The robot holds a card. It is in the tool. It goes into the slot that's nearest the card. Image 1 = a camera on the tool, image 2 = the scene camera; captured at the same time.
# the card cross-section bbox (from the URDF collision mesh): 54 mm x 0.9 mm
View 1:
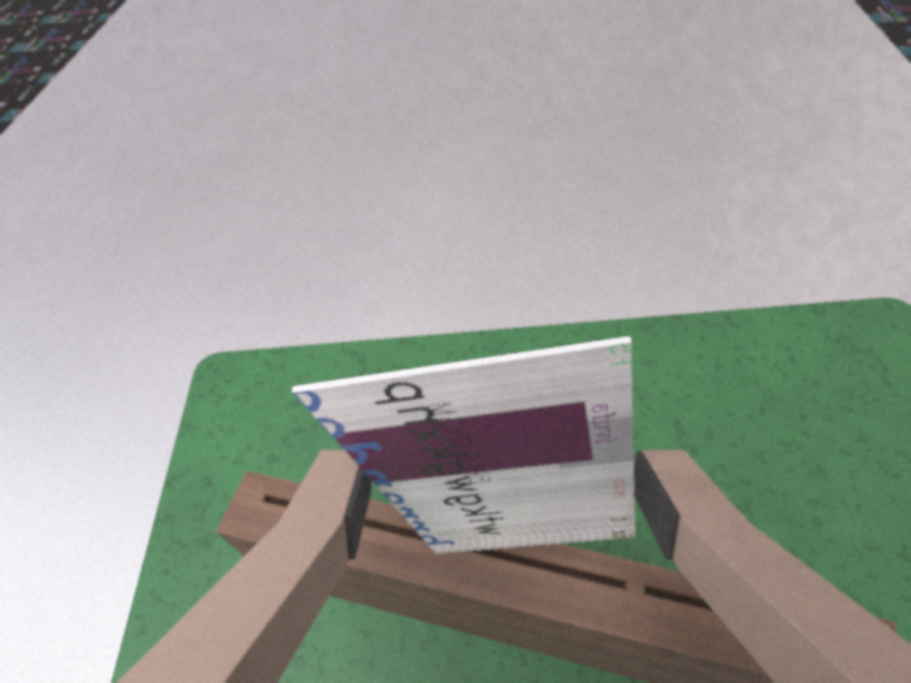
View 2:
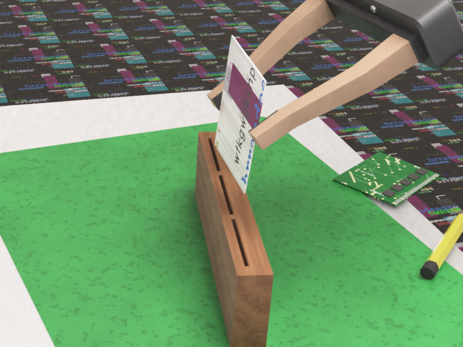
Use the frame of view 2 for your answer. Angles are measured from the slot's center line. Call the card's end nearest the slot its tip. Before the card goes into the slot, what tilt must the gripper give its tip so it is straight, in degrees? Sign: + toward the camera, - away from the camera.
+11°
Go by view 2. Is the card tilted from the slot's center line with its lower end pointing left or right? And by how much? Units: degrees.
left, 4°
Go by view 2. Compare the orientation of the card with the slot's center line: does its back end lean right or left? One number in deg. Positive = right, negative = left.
4
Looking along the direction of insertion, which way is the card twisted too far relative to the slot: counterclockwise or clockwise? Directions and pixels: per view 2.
counterclockwise
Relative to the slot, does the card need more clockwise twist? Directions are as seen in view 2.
Yes.
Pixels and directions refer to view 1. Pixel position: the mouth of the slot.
[531, 561]
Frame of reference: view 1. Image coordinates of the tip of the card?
[532, 543]
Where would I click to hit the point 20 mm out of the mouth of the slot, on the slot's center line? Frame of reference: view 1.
[535, 539]
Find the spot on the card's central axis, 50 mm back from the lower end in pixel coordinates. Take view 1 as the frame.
[496, 464]
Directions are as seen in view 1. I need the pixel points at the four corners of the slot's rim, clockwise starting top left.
[443, 536], [625, 580], [625, 588], [441, 543]
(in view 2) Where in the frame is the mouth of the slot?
[225, 193]
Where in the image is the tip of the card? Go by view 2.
[229, 168]
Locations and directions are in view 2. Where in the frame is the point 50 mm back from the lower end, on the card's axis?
[240, 106]
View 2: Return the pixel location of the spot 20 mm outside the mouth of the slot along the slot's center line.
[227, 167]
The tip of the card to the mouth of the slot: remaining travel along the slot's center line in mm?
19 mm
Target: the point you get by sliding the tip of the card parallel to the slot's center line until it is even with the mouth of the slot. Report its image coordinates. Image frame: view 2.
[227, 193]
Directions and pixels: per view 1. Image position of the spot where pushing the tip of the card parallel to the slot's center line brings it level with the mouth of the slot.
[528, 565]
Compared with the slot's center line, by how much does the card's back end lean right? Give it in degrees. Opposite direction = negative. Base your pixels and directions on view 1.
-11
